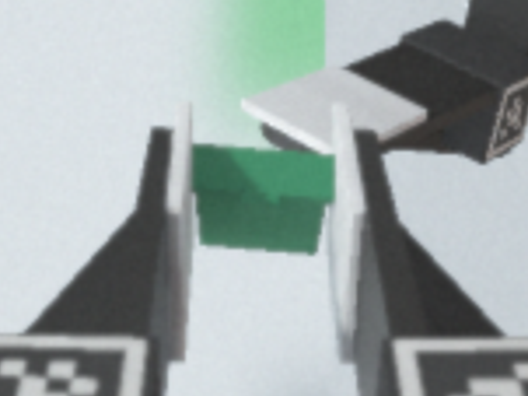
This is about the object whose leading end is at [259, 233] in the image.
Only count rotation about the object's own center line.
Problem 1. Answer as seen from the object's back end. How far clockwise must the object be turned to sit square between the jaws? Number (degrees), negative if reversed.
-4.7
